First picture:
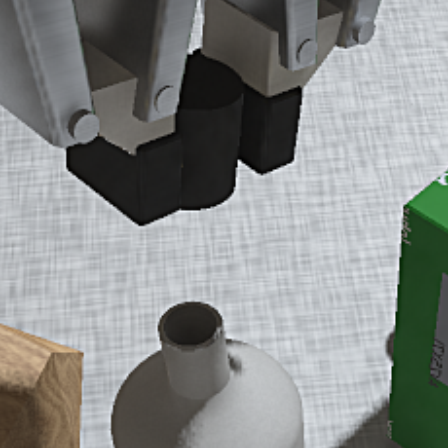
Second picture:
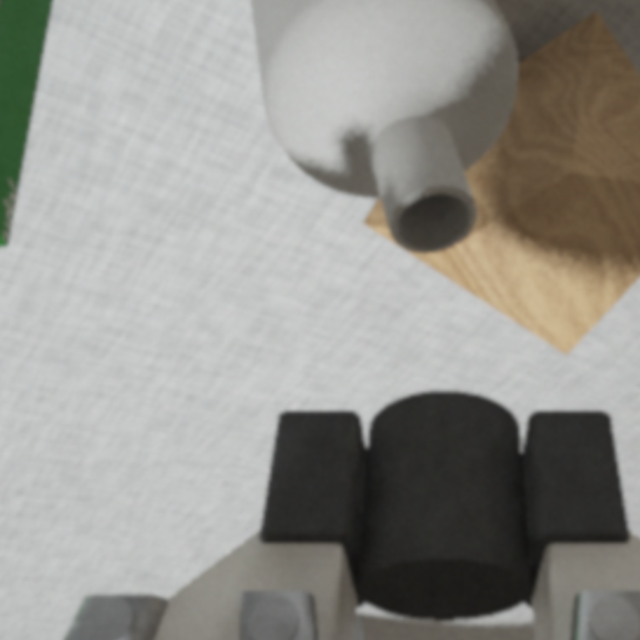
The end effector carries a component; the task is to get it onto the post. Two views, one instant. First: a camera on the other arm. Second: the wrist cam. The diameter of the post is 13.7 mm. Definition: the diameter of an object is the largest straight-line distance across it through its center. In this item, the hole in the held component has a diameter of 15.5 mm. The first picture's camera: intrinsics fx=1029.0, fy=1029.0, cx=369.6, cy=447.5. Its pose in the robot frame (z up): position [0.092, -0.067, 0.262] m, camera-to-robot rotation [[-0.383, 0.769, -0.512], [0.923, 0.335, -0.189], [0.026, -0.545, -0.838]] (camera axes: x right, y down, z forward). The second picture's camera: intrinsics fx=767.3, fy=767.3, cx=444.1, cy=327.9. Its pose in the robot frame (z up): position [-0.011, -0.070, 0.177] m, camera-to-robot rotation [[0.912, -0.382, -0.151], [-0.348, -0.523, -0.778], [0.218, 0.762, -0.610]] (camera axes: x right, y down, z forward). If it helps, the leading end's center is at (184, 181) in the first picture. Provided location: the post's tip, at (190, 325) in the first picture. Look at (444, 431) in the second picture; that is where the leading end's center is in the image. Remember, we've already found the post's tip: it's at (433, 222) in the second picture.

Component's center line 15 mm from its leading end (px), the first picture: (188, 107)
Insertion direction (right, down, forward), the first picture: [-0.03, 0.55, 0.84]
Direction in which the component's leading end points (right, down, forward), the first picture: [-0.18, 0.66, 0.73]
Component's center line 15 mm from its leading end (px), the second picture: (444, 546)
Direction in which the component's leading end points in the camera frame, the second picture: [0.00, -0.78, 0.62]
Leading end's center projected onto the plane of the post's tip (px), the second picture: (395, 240)
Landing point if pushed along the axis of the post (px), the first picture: (204, 303)

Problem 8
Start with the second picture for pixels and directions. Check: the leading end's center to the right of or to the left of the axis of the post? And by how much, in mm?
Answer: Left, 6.3 mm

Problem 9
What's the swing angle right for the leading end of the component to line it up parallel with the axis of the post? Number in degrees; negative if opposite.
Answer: -12

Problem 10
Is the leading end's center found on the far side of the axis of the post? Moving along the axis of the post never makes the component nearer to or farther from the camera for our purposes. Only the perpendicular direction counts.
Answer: Yes
